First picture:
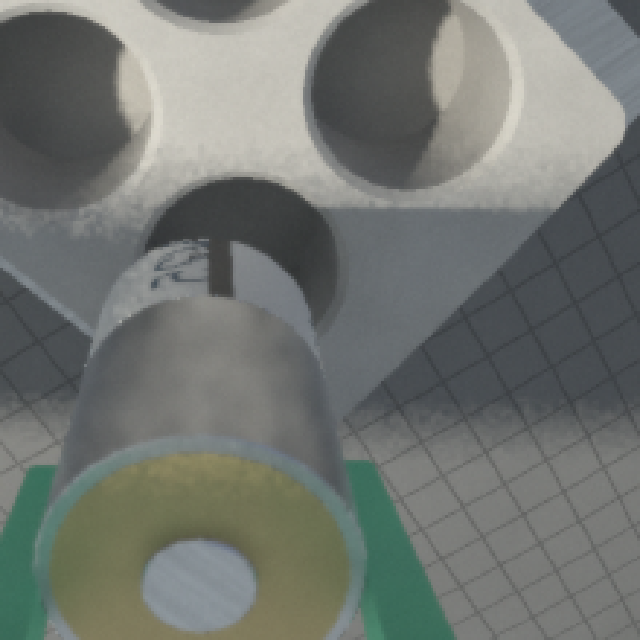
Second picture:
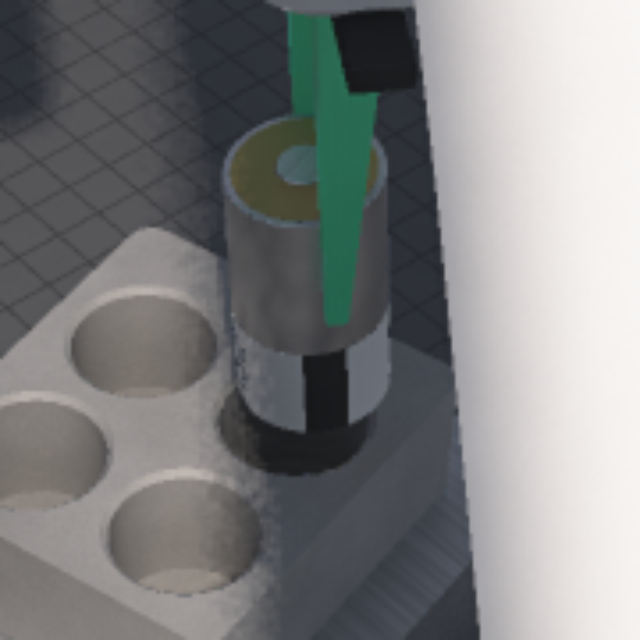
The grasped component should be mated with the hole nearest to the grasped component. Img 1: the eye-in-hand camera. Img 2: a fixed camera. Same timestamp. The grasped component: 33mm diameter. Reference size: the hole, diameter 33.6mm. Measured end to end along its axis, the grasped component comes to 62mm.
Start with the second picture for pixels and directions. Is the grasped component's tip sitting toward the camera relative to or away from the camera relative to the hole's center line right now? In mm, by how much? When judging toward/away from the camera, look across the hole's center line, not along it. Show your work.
The second picture: leading end at (313,376), hole at (294,415)
The first picture: leading end at (205,340), hole at (241,275)
Let g be the gap along the axis, d the offset away from the second picture's camera, and s the offset to the right in the second picture
s ≈ 3.9 mm
In the second picture it looks 8.6 mm out along the axis: 0.69 g + 0.72 d = 8.6
In the first picture it looks -6.6 mm across the axis (right is positive): 0.96 d - 0.27 s = -6.6
Solving: g = 18.5 mm, d = -5.8 mm
Answer: Toward, 5.8 mm

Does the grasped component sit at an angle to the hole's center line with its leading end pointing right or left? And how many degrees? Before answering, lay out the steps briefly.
Leading end at (313,376)
50 mm back along its center line: (306,208)
If it were straight, that would be at (320,202)
The difference has a component of 14.2 px left
At about 4.95 px/mm, that's 14.2 / 4.95 = 2.9 mm
Its rear end leans asin(2.9 / 50) = 3° that way, so its leading end points right
Answer: Right, 3°

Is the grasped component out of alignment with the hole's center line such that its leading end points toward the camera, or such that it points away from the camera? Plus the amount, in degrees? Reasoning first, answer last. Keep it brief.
If it were straight, the grasped component would be seen about 45° from end-on
It's seen about 43° from end-on
Its rear end leans 45 - 43 = 2° toward the camera, so its leading end points away from the camera
Answer: Away, 2°
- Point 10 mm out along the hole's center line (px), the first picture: (244,300)
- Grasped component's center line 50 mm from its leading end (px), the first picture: (201,521)
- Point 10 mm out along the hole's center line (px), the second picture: (295,384)
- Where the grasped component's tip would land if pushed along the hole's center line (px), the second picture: (311,435)
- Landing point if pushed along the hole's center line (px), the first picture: (204,291)

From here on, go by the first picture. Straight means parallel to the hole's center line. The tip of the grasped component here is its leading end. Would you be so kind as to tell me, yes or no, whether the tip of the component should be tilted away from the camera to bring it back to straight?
No

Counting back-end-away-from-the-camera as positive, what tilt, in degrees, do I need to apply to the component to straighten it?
4 degrees
